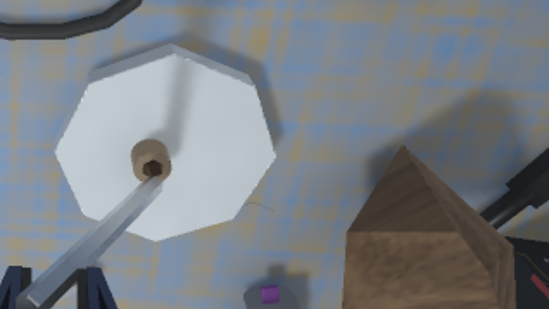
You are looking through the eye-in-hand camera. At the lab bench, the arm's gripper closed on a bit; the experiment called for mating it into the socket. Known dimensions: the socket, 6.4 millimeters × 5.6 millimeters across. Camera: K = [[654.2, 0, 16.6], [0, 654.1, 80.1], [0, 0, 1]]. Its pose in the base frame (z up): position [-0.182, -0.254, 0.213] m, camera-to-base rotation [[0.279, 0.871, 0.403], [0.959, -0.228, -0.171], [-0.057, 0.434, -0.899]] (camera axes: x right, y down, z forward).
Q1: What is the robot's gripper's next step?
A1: Tilt the bit's rear end 19° right and 23° away from the camera, pivoting on its tip. Shift the bit 3 mm toward the camera. Then guide it straight in.

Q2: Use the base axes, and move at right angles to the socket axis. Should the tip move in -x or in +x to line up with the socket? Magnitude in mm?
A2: -x, 3 mm

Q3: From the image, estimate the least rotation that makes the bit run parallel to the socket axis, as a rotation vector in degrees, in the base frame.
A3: [-19, 22, 0]

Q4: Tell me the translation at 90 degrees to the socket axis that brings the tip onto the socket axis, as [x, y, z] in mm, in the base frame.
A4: [-2.6, 0.4, 0.0]

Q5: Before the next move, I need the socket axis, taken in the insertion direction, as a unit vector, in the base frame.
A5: [0.00, 0.00, -1.00]

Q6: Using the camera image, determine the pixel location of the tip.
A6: x=154, y=184

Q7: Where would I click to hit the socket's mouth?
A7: x=152, y=169

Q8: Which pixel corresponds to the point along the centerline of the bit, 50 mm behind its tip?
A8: x=89, y=248

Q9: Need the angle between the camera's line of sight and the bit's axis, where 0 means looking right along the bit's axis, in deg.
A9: 23°

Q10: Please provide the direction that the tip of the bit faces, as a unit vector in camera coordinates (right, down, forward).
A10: [0.46, -0.13, 0.88]

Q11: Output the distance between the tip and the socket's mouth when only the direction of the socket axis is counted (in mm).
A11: 4 mm

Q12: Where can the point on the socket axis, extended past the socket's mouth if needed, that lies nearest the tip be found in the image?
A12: x=154, y=176

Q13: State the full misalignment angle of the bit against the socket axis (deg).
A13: 29°

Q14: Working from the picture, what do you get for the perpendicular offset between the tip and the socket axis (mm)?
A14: 3 mm
